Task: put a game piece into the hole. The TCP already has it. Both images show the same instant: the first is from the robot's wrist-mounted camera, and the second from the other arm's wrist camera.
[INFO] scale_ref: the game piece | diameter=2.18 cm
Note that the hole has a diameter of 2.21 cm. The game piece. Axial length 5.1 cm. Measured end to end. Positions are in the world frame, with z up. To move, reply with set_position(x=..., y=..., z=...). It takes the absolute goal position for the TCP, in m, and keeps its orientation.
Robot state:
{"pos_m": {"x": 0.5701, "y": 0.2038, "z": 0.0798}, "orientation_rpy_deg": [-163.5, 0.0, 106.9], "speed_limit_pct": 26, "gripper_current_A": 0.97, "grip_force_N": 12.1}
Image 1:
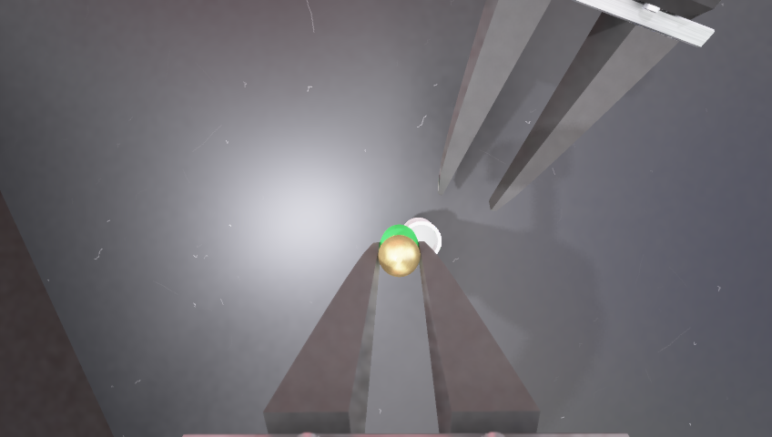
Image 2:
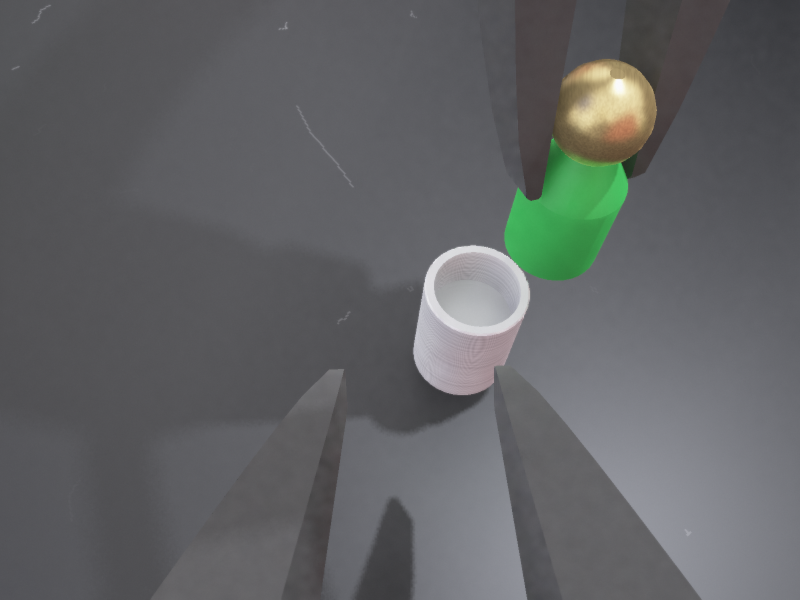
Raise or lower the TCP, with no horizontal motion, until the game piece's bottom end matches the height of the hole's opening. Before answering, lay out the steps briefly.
Now at {"x": 0.5701, "y": 0.2038, "z": 0.0798}
Move by {"x": 0.0000, "y": 0.0000, "z": -0.0175}
x: 0.5701 + 0.0000 = 0.5701
y: 0.2038 + 0.0000 = 0.2038
z: 0.0798 - 0.0175 = 0.0623
Answer: set_position(x=0.5701, y=0.2038, z=0.0623)

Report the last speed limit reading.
26%

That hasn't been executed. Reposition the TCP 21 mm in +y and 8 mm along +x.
set_position(x=0.5781, y=0.2248, z=0.0798)
